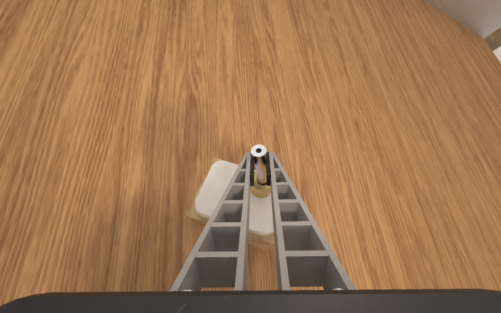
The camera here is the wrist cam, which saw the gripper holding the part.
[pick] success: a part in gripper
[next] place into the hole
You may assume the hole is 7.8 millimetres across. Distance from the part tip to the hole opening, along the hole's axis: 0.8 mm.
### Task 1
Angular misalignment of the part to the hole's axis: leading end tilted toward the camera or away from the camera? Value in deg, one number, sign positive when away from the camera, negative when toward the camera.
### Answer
-1.2
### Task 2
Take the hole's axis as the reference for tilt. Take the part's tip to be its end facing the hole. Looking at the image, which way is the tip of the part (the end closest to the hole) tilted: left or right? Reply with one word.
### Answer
right
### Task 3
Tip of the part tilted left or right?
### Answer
Right
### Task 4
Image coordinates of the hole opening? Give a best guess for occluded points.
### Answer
[262, 179]
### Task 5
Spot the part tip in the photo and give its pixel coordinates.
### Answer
[262, 179]
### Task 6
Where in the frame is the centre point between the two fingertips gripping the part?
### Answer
[260, 157]
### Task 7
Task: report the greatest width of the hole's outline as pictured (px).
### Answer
11 px
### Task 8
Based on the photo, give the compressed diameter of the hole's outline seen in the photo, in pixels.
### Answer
10 px
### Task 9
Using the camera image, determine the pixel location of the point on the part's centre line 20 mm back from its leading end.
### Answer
[260, 162]
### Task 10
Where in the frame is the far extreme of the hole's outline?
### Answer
[264, 175]
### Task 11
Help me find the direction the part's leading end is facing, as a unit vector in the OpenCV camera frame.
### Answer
[0.09, 0.59, 0.80]
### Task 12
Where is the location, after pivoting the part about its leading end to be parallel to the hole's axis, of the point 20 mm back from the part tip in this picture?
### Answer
[266, 163]
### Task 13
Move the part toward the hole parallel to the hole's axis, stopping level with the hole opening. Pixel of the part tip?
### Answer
[262, 179]
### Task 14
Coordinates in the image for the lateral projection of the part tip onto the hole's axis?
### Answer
[263, 179]
